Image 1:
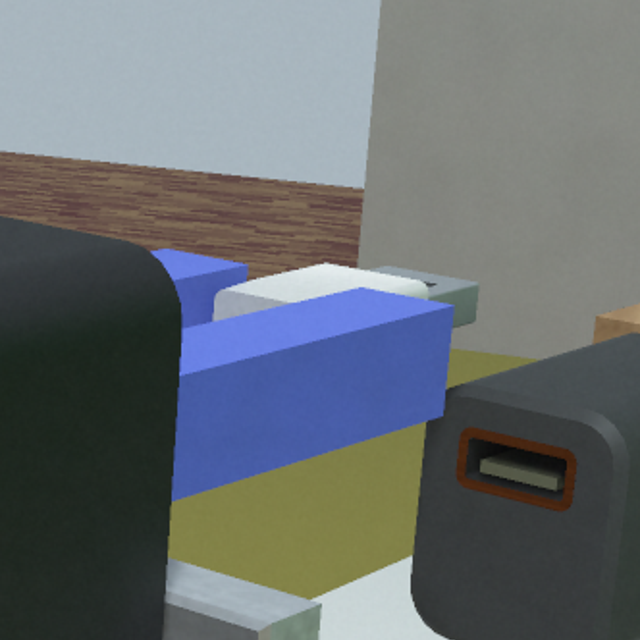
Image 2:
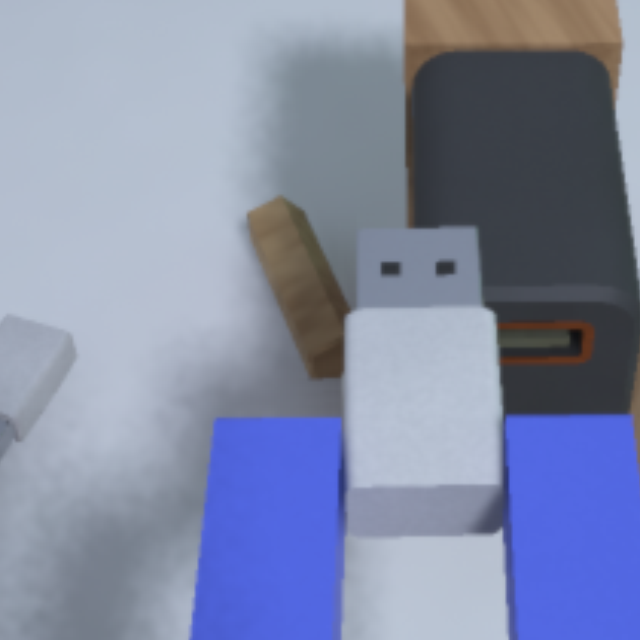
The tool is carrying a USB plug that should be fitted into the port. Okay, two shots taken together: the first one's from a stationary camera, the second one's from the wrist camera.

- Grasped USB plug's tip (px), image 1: (430, 293)
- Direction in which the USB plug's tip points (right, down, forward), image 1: [0.66, -0.22, 0.72]
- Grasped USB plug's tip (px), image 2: (417, 242)
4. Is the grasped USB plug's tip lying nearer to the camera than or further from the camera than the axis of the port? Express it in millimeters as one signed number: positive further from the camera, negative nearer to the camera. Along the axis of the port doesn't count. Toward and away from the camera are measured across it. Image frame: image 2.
-18.4
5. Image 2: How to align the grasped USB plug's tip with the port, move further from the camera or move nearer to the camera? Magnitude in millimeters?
18.4 mm further
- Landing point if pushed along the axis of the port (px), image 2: (417, 230)
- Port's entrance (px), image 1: (515, 468)
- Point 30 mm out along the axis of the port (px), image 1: (364, 523)
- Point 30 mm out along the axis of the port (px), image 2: (543, 583)
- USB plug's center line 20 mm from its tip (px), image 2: (422, 401)
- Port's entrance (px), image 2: (526, 343)
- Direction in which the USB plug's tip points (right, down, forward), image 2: [-0.03, -0.73, 0.68]
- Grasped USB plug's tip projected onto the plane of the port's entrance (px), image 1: (438, 291)
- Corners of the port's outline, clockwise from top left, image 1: (469, 436), (567, 459), (562, 501), (464, 477)
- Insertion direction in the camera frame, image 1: [0.67, -0.22, 0.71]
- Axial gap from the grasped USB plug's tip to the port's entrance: 1.6 mm
